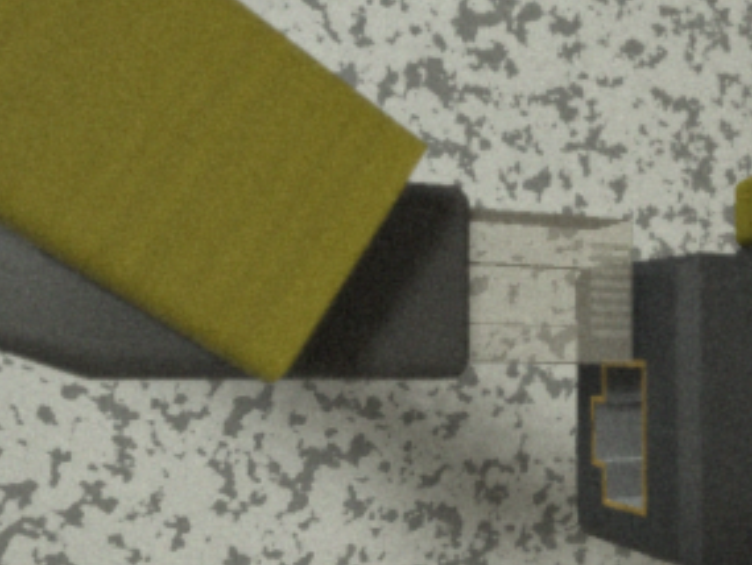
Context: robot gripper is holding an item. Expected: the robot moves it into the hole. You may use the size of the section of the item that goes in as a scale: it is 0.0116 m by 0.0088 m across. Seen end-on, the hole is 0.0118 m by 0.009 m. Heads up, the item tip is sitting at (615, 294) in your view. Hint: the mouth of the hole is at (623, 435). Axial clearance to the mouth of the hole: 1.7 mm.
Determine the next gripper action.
Turn the item 2° clockwise, as seen from its tail end. Move the item 11.9 mm toward the bottom of the picture and 2.1 mm to the far side. Then push it straight in.
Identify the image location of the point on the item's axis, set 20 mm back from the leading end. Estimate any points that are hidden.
(382, 284)
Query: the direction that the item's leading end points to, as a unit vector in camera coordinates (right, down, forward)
[0.89, 0.02, 0.46]
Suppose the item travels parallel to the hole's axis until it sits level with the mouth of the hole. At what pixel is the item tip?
(632, 294)
